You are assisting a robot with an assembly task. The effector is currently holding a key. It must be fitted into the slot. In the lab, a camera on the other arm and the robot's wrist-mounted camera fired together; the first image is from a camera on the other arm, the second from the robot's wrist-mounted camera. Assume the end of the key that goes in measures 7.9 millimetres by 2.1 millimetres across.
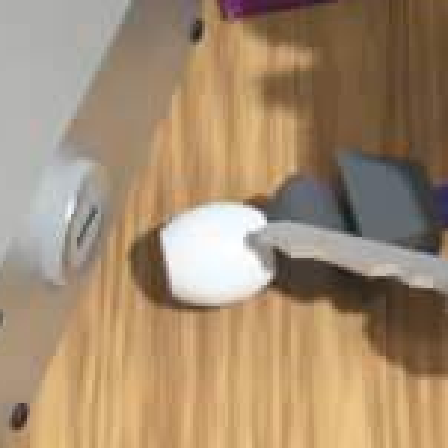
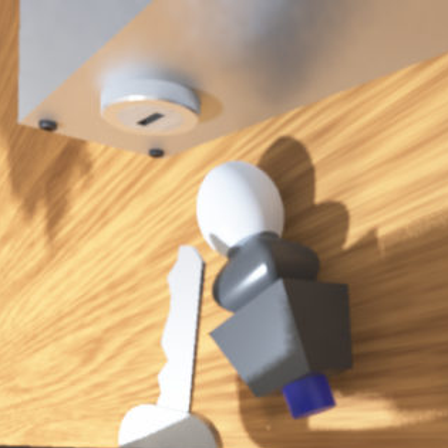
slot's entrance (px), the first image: [86, 225]
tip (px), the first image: [260, 232]
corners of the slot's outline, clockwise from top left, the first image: [94, 201], [96, 210], [77, 250], [76, 241]
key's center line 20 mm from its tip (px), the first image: [377, 260]
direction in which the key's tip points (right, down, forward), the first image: [-0.96, -0.23, 0.12]
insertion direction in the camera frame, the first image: [-0.96, -0.26, 0.08]
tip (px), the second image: [187, 246]
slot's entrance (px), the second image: [150, 119]
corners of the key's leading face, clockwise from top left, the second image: [180, 245], [190, 246], [195, 247], [185, 247]
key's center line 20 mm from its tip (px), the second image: [178, 345]
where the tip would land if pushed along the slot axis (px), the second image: [195, 110]
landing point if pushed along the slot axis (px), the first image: [110, 191]
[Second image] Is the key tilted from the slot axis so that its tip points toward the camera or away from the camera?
away
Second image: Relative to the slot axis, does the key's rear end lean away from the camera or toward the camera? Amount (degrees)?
2° toward
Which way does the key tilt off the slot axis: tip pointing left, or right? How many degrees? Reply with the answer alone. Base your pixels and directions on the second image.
2° right
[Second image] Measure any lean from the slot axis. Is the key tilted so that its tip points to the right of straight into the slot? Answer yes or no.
yes
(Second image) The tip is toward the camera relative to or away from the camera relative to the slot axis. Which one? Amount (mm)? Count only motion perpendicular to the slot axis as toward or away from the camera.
6 mm toward
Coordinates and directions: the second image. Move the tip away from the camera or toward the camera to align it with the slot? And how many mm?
6 mm away
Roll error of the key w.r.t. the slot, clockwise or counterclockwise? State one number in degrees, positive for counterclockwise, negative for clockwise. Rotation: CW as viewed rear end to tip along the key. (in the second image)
-25
